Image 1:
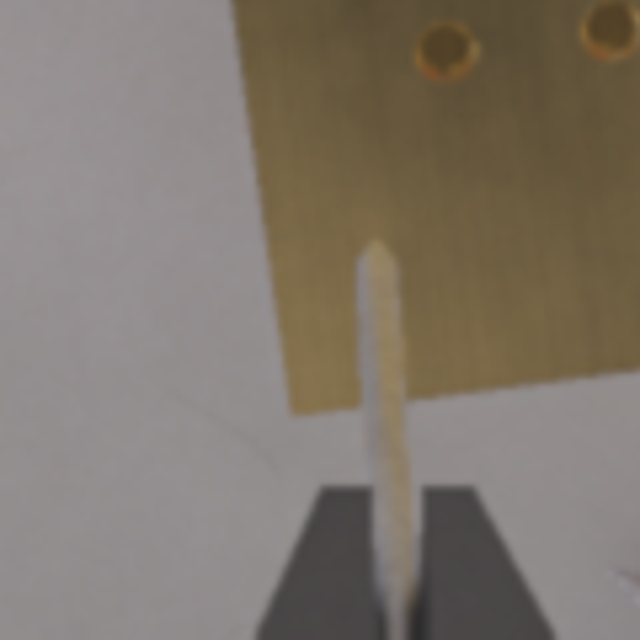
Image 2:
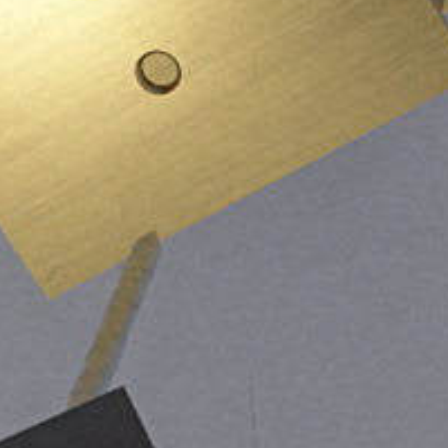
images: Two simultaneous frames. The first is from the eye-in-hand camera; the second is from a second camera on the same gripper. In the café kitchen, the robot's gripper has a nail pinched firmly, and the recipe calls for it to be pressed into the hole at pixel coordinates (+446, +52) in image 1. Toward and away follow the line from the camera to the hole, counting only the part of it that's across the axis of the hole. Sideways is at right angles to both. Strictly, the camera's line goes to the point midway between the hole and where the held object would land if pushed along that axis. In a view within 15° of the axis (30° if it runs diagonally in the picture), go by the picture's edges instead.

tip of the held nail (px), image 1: (375, 241)
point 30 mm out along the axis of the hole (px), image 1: (479, 249)
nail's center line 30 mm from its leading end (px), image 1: (391, 527)
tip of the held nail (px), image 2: (154, 231)
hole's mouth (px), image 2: (158, 72)
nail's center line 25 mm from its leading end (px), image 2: (93, 383)
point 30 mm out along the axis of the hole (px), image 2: (85, 205)
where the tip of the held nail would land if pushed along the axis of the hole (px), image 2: (205, 120)
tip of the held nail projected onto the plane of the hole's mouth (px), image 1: (361, 82)

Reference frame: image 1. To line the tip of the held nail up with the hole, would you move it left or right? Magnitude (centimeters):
right, 0.58 cm

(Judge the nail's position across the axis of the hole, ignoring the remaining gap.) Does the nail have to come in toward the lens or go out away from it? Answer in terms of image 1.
in

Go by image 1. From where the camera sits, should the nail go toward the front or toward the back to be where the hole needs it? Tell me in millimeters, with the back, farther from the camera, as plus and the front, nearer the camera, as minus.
-1.3 mm

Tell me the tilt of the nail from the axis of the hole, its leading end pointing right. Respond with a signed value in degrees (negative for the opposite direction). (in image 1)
0.8

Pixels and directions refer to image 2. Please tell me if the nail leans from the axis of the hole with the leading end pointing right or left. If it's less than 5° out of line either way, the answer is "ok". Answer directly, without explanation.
ok

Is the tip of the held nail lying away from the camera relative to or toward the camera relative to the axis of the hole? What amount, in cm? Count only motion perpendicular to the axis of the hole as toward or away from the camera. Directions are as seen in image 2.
away, 0.20 cm

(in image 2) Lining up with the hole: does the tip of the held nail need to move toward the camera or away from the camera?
toward
